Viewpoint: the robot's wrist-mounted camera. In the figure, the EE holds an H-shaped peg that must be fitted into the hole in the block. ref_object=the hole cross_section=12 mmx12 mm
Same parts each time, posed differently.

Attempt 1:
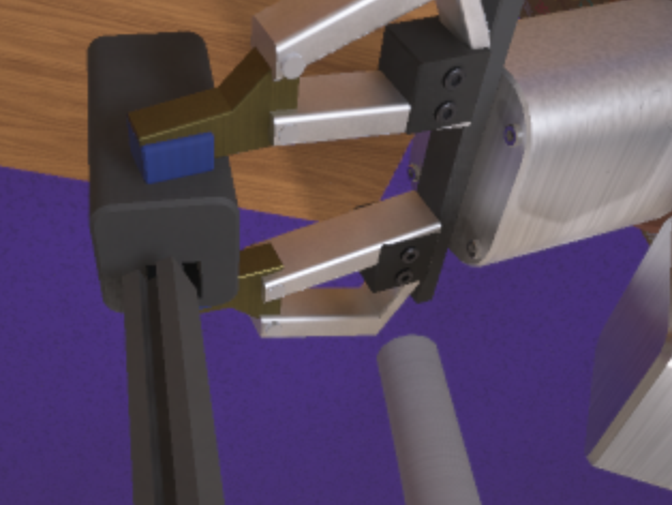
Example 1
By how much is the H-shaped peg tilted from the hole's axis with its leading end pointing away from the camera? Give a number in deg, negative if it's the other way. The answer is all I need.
0

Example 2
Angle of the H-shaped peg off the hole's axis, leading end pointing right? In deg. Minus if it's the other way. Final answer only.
0

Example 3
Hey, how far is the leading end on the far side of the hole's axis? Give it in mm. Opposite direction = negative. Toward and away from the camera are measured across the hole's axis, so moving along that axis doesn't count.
-5.8
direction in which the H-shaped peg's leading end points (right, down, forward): [-0.13, -0.77, 0.62]

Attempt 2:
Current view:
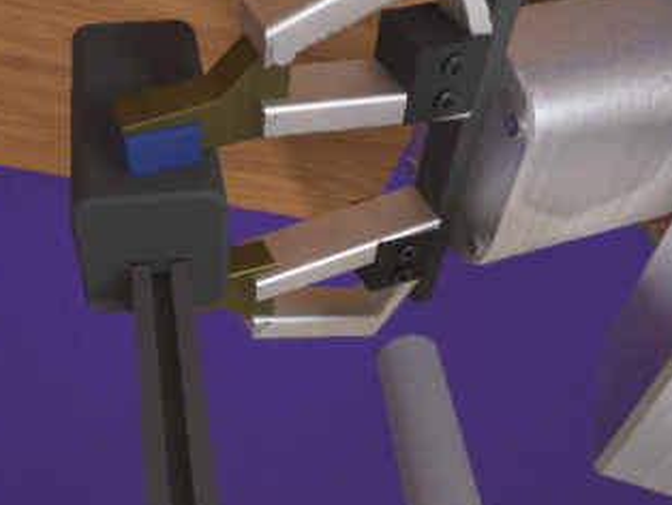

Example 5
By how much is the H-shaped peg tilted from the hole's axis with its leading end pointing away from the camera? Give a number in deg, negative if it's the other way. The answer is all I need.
0

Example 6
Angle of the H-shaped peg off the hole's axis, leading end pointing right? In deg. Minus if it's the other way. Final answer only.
0

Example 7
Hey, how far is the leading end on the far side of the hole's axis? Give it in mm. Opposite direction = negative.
0.0
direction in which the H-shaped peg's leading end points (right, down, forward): [-0.13, -0.77, 0.62]

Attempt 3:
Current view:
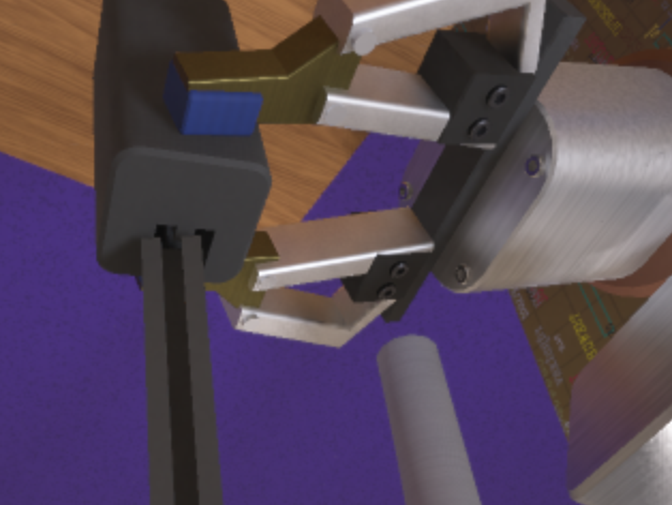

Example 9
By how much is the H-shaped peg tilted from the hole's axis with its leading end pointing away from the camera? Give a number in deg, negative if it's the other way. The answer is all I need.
-8

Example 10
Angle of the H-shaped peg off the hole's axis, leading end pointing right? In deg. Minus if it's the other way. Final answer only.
2

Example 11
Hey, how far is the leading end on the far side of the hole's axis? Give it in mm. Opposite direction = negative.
0.0
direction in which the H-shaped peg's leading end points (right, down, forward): [-0.10, -0.85, 0.52]

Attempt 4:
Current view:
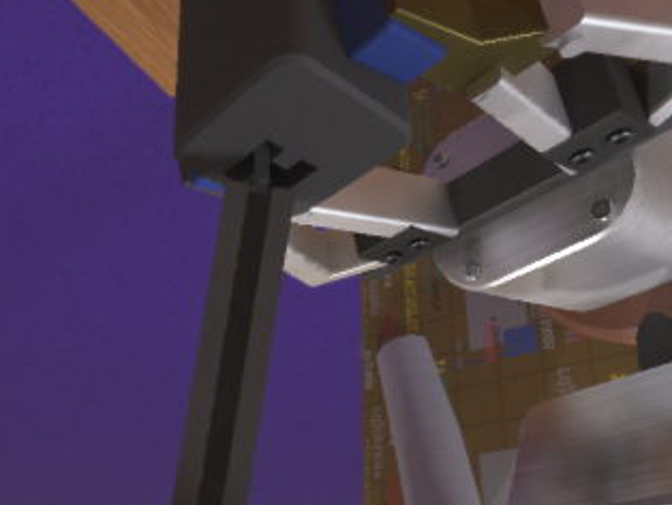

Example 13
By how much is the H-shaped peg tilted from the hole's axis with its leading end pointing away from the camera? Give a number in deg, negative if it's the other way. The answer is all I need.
-16

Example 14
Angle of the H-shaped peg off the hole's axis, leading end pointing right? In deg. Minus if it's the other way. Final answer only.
10

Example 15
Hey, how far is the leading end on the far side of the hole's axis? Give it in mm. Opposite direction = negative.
-0.4
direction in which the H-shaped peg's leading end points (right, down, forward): [0.16, -0.98, 0.14]

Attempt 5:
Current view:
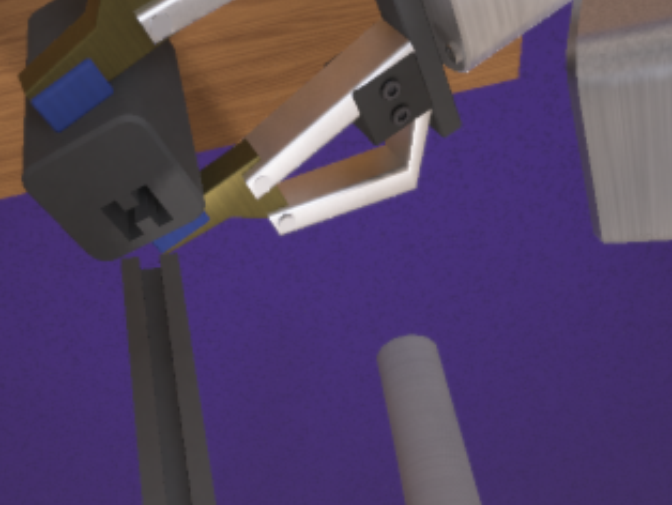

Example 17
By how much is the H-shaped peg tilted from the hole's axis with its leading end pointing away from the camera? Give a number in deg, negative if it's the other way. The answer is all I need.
-3

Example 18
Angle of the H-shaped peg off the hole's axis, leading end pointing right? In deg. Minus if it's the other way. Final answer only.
0

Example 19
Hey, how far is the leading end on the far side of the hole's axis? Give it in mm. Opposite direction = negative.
0.1
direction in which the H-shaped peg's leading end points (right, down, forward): [-0.16, -0.79, 0.59]

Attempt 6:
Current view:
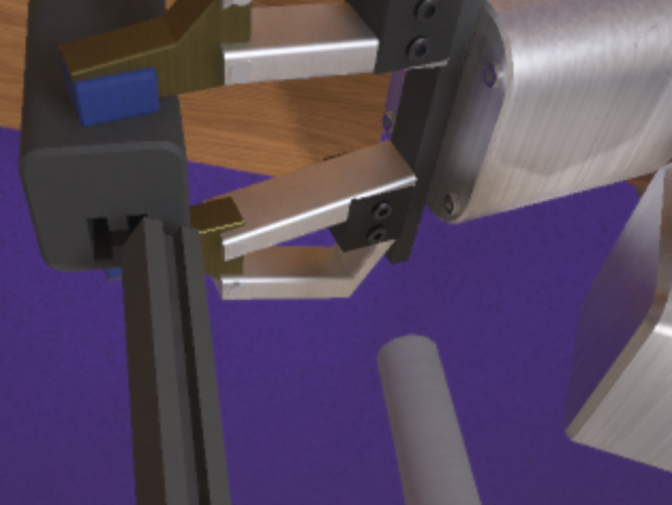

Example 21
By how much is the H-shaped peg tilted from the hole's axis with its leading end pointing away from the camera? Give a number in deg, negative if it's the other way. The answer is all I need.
-11

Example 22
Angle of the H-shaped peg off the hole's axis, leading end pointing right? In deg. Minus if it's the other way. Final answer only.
0

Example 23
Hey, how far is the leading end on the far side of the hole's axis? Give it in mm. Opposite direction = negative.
-4.0
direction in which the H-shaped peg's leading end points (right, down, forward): [-0.12, -0.89, 0.43]

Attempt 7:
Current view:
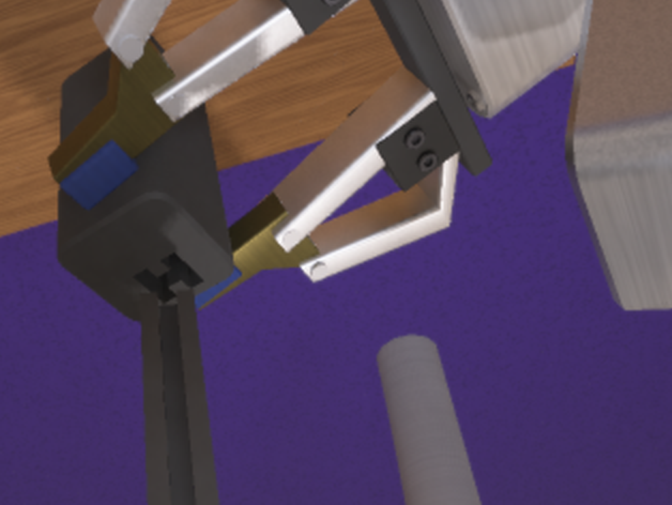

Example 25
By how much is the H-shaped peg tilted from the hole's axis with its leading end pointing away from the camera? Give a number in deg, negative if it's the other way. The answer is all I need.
8

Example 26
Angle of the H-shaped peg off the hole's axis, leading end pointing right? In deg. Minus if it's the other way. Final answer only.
1

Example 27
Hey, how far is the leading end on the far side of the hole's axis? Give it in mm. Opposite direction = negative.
-1.2
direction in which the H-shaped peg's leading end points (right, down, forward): [-0.12, -0.67, 0.73]
